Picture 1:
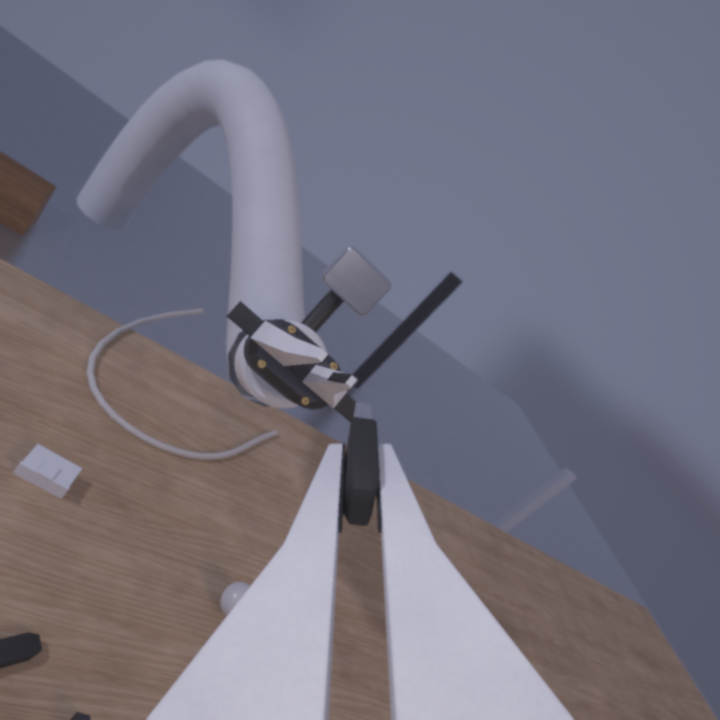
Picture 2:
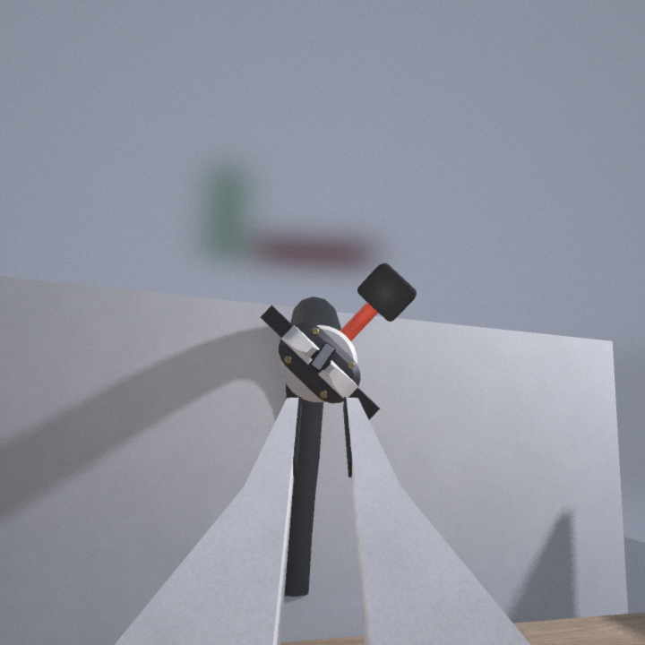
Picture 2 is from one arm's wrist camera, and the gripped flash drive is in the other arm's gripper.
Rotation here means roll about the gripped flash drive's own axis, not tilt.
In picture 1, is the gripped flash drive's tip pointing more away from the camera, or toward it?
Away

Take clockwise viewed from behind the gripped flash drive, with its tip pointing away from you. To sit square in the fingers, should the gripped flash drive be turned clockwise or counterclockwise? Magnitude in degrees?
8.4° counterclockwise
